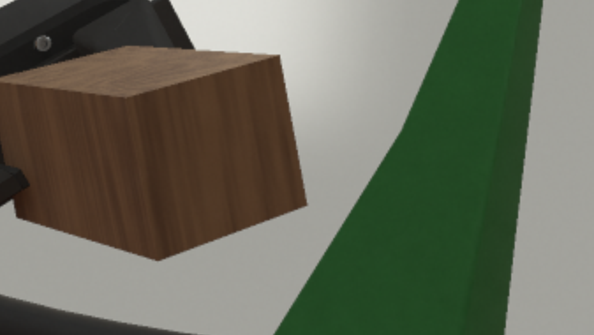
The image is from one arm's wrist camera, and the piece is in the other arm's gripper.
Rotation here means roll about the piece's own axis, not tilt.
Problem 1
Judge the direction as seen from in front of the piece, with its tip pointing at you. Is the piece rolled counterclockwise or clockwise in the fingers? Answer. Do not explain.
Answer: clockwise
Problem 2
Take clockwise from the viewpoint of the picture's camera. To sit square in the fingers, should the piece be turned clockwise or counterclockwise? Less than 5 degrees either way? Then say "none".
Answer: counterclockwise
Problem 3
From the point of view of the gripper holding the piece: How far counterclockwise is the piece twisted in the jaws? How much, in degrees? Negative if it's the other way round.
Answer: 17
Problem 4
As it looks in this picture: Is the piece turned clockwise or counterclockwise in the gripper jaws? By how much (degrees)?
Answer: 17 degrees clockwise
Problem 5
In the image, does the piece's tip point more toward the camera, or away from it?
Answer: toward
